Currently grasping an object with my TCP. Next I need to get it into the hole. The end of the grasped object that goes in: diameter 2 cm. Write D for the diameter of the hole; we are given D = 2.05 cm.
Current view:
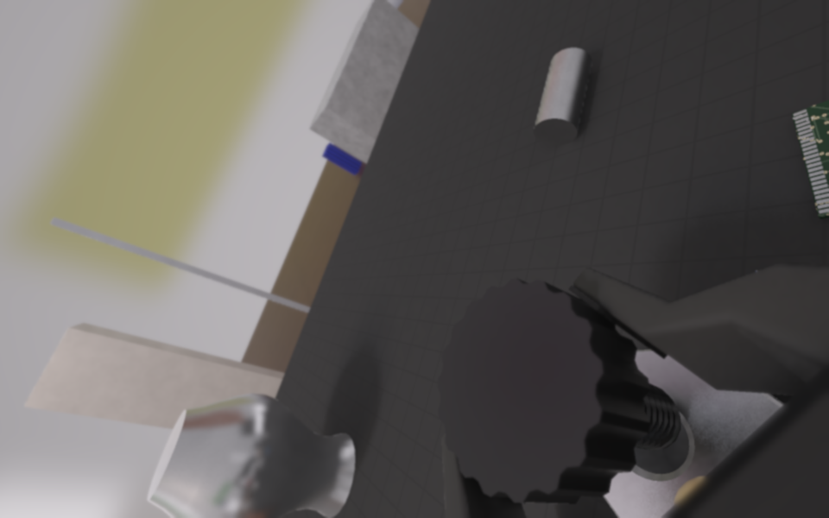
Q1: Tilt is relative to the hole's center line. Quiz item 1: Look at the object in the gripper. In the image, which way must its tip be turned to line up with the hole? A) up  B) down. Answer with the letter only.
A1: B
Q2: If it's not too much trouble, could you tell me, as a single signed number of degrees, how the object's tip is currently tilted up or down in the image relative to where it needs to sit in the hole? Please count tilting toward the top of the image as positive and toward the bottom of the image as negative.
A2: +3°
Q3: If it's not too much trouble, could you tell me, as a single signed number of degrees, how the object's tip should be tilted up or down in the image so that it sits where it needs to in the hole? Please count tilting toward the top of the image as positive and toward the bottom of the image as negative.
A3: -3°
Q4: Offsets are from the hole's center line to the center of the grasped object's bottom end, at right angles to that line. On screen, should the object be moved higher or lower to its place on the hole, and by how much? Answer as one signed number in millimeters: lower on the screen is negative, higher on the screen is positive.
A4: -5.7 mm
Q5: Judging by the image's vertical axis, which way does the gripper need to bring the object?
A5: Down
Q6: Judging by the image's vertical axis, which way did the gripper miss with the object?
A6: Up
